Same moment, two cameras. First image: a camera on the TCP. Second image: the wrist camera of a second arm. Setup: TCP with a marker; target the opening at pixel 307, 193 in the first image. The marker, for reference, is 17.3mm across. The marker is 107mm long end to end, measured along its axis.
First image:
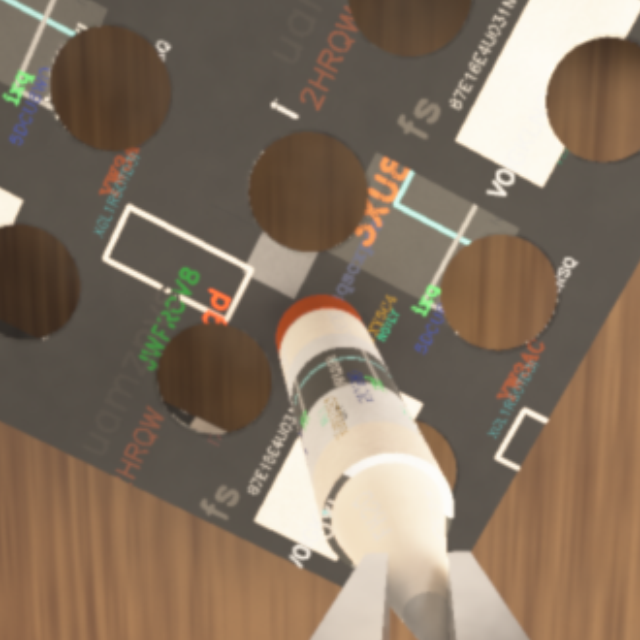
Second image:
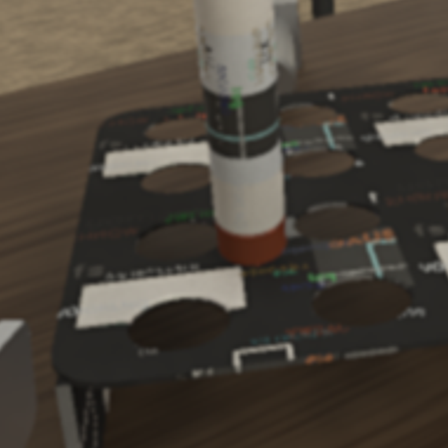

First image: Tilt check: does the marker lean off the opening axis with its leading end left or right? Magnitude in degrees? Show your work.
Leading end at (319, 335)
50 mm back along its center line: (358, 435)
If it were straight, that would be at (291, 409)
The difference has a component of 65.5 px right
At about 6.61 px/mm, that's 65.5 / 6.61 = 9.9 mm
Its rear end leans asin(9.9 / 50) = 11° that way, so its leading end points left
Answer: 11° left

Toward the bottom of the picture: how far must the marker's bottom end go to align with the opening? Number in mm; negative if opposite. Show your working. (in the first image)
Leading end at (319, 335), opening at (307, 193)
Gap along the axis ≈ 2.7 mm
Pushed straight in, it lands at (321, 332)
Its miss has a component of 139.3 px toward the bottom of the picture
Scale that way ≈ 5.05 px/mm
Offset = 139.3 / 5.05 = 27.6 mm
Answer: -27.6

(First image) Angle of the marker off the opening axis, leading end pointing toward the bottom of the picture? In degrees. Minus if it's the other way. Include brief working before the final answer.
Leading end at (319, 335)
50 mm back along its center line: (358, 435)
If it were straight, that would be at (291, 409)
The difference has a component of 28.9 px toward the bottom of the picture
At about 6.33 px/mm, that's 28.9 / 6.33 = 4.6 mm
Its rear end leans asin(4.6 / 50) = 5° that way, so its leading end points toward the top of the picture
Answer: -5

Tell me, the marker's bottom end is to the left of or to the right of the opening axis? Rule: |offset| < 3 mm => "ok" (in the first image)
ok
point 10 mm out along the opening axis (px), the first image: (302, 198)
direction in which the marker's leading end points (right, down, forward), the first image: [-0.19, -0.30, 0.93]
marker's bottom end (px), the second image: (252, 245)
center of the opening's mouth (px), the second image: (336, 219)
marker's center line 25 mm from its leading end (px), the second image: (246, 165)
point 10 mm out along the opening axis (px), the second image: (334, 185)
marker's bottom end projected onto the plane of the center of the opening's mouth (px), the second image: (253, 255)

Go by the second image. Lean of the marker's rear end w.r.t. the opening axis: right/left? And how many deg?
1° right
